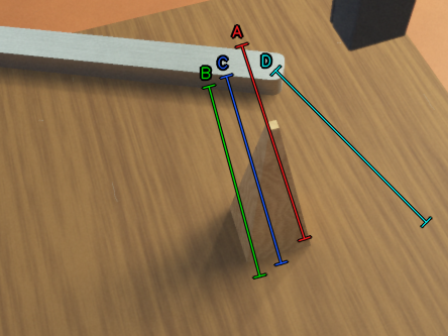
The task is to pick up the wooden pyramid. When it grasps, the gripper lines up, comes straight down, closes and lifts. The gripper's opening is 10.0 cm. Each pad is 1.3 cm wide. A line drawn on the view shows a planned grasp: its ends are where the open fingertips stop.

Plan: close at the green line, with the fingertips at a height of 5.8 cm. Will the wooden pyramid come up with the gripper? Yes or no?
No
